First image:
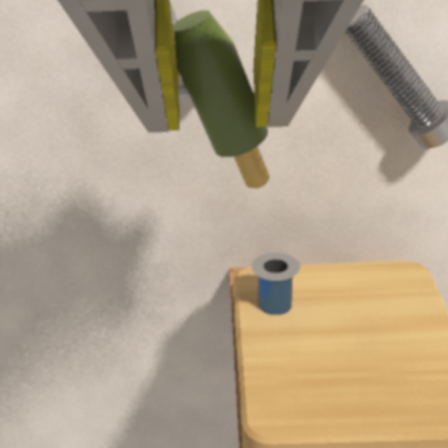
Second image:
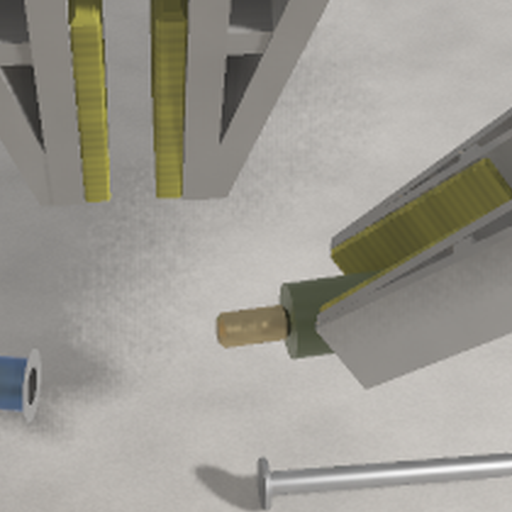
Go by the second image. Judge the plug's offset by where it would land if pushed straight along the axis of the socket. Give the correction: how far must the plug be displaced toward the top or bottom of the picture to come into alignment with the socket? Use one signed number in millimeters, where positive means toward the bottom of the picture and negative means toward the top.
+11 mm
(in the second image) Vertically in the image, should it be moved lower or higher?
Lower
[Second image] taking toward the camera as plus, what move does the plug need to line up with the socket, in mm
-2 mm
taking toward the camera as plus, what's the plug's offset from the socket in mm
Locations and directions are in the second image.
+2 mm
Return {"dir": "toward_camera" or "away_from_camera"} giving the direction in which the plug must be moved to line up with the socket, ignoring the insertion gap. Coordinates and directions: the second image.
{"dir": "away_from_camera"}
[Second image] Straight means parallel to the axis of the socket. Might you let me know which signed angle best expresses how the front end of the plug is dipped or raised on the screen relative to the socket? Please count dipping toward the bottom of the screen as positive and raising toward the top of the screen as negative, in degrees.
+13.0°
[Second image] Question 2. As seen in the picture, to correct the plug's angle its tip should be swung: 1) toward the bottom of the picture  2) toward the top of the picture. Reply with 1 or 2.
2
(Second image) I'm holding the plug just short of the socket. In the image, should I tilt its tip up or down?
Up
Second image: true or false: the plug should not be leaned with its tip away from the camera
false
